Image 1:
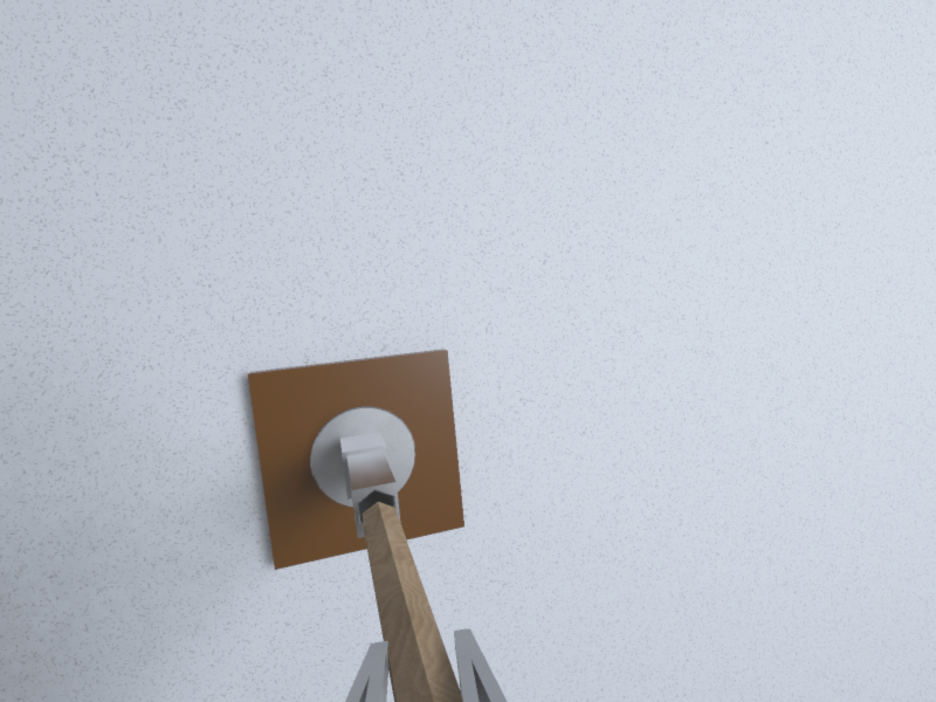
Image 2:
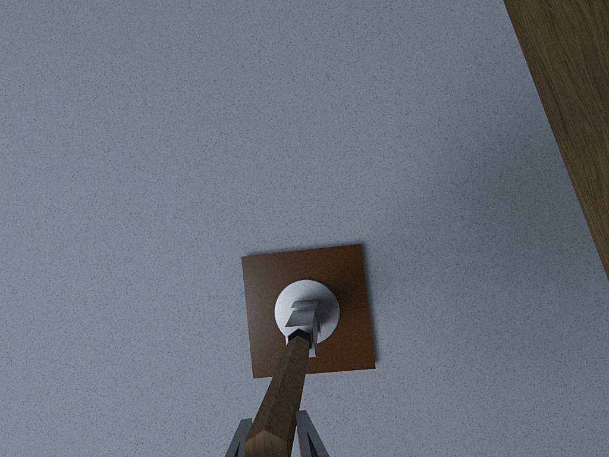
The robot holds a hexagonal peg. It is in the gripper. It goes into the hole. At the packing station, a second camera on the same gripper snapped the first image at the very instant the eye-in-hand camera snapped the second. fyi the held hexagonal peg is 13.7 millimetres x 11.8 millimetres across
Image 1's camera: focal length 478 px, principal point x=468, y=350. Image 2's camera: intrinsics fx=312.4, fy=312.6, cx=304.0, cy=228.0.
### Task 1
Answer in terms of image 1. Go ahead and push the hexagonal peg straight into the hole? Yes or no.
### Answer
Yes. It's lined up and straight, so slide it straight in.
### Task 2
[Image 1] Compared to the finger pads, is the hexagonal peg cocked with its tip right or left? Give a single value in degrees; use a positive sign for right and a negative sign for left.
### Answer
-10
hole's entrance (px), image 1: x=377, y=509
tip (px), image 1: x=379, y=519
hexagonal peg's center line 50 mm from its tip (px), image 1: x=400, y=599
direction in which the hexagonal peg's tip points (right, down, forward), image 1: [-0.29, -0.08, 0.95]
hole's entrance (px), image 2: x=299, y=342
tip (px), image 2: x=298, y=347
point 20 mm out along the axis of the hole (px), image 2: x=296, y=353
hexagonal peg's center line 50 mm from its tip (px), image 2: x=286, y=386
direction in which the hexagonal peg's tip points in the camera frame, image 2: [0.08, 0.06, 0.99]
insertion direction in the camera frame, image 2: [0.07, 0.05, 1.00]
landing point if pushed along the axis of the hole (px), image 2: x=300, y=342
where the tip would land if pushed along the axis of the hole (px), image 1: x=376, y=509
